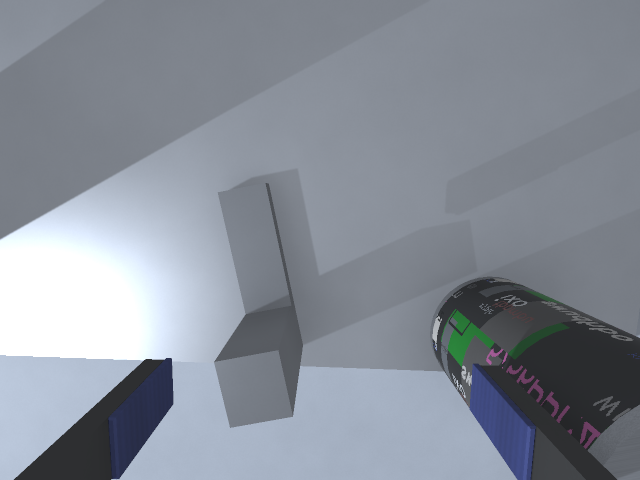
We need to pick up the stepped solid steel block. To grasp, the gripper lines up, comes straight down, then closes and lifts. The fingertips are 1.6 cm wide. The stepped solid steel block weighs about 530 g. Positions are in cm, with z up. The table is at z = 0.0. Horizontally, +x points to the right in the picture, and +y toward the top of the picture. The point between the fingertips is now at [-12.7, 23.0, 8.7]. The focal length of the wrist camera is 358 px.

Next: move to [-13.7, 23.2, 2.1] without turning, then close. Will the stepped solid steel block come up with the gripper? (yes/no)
yes

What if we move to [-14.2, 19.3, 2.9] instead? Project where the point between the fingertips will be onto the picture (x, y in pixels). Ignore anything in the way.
[292, 393]

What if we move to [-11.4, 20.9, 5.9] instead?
[352, 397]

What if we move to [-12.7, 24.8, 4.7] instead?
[322, 297]

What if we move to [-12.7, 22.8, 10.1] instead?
[319, 416]

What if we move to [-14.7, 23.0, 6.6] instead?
[271, 355]

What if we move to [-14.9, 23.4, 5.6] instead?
[268, 335]
